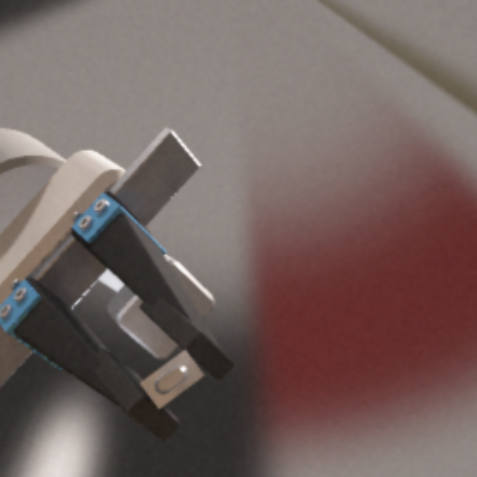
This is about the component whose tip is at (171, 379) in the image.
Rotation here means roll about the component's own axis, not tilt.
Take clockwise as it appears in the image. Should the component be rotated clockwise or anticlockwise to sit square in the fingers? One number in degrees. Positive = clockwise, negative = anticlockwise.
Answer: -11
